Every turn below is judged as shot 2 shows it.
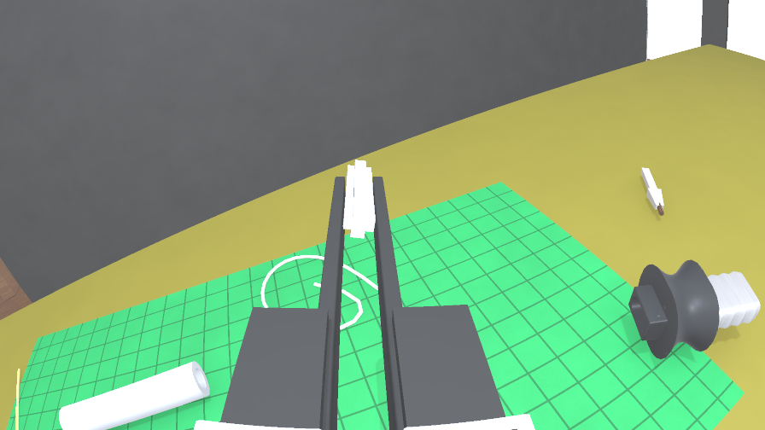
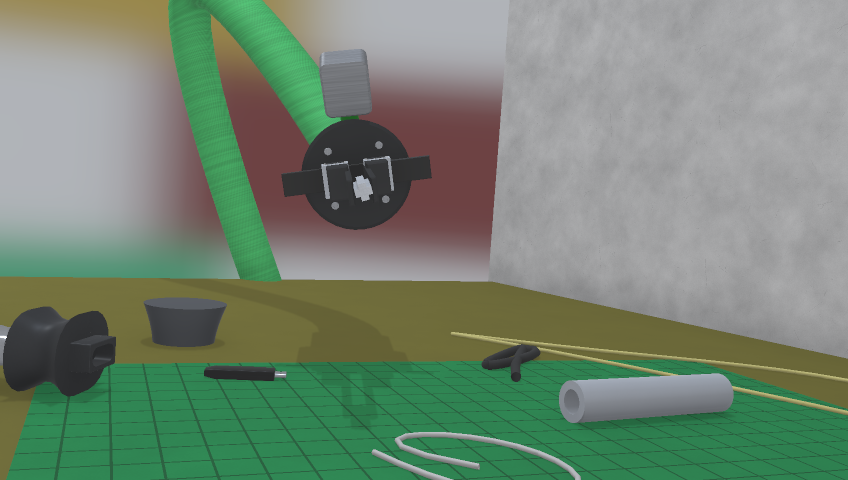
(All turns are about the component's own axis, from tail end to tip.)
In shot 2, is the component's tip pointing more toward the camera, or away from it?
Toward
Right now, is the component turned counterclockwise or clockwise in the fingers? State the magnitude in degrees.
8° counterclockwise
